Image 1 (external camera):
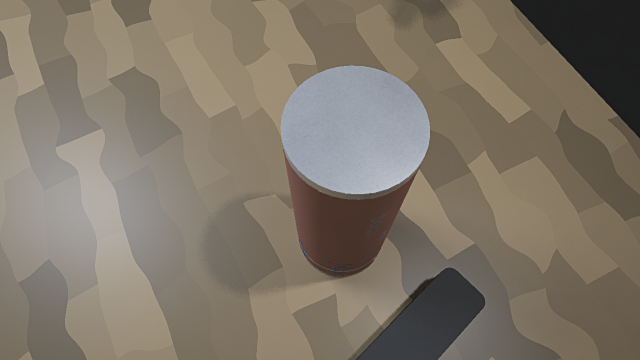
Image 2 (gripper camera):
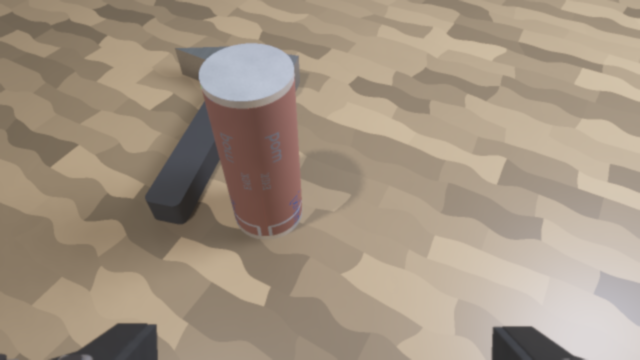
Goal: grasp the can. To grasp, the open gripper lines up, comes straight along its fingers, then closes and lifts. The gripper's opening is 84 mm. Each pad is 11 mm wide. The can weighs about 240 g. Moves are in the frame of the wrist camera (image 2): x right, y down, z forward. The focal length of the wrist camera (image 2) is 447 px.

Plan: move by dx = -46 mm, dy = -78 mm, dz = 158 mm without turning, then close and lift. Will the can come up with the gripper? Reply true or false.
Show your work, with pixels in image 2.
Open fingertips: (177, 120) and (315, 121)
Their height above the table: 102 mm
Way in: clear.
The fingers overlap it by 34 mm from their tips.
Width at the pads: 52 mm
Once gripped, the pads press on it about 10° from head-on.
Weight: about 240 g
Center of mass: (259, 152)
The pads can hold that.
Answer: true

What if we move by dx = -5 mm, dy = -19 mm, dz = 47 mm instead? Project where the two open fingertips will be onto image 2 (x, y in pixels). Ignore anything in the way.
(192, 243) and (427, 245)
